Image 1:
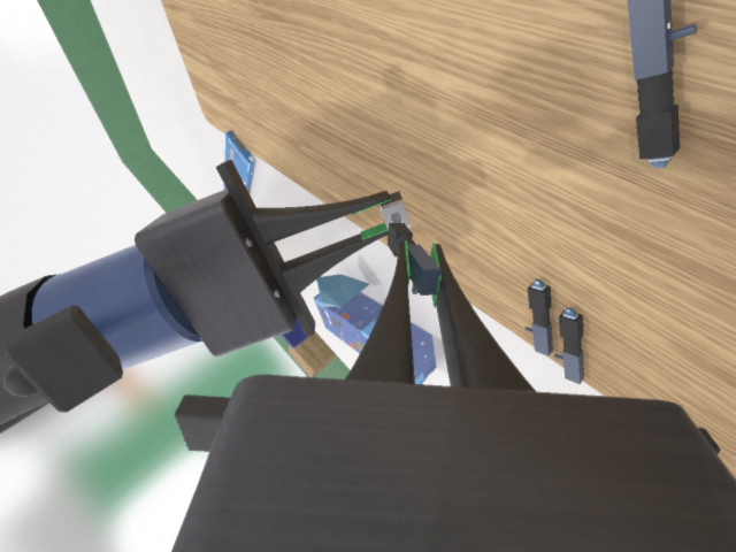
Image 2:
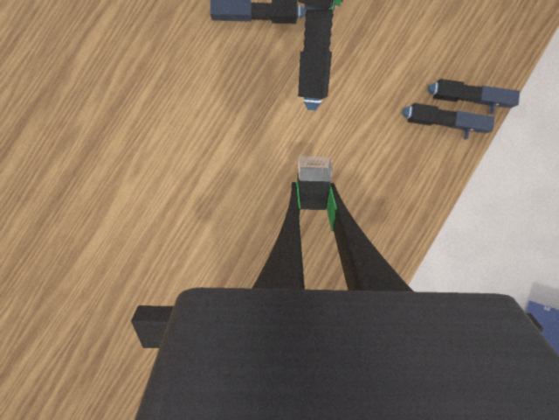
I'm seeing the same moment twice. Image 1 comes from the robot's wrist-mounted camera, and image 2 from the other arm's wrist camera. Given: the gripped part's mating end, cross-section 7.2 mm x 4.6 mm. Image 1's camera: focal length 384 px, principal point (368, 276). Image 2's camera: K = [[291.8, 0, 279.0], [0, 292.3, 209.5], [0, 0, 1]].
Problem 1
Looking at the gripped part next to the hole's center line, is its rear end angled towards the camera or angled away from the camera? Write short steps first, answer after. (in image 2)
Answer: If it were straight, the gripped part would be seen about 70° from end-on
It's seen about 79° from end-on
Its rear end leans 79 - 70 = 9° away from the camera, so its tip points towards the camera
=> away
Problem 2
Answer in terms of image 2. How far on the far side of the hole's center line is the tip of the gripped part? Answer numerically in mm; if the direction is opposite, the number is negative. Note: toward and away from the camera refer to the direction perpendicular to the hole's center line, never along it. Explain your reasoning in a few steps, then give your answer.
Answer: Image 2: tip at (312, 109), hole at (315, 162)
Image 1: tip at (393, 230), hole at (396, 219)
Let g be the gap along the axis, d the offset away from image 2's camera, and s the offset to the right in image 2
s ≈ -4.1 mm
In image 2 it looks 21.5 mm out along the axis: 0.87 g + 0.49 d + 0.01 s = 21.5
In image 1 it looks -2.7 mm across the axis (right is positive): 1.0 d - 0.04 s = -2.7
Solving: g = 26.4 mm, d = -2.9 mm
=> -2.9
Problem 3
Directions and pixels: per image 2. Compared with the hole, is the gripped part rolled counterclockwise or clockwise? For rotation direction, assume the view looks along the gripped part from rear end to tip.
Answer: clockwise
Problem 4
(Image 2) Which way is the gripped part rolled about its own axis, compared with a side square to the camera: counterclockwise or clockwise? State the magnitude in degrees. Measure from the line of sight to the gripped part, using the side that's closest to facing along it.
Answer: 17° clockwise
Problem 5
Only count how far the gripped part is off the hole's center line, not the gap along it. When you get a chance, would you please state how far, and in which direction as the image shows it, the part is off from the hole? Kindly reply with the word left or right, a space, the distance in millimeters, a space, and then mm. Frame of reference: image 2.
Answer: left 4.1 mm
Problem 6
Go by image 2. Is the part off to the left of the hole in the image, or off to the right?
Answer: It's off to the left.
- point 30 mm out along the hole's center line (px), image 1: (401, 240)
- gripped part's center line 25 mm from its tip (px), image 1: (405, 248)
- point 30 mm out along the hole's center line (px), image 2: (323, 99)
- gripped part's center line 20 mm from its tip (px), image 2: (316, 55)
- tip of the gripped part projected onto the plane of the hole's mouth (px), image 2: (306, 164)
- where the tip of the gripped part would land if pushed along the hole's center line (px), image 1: (389, 213)
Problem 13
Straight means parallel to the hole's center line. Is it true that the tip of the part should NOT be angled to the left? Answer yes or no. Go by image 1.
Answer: yes
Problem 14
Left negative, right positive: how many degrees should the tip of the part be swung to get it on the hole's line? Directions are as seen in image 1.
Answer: 9°
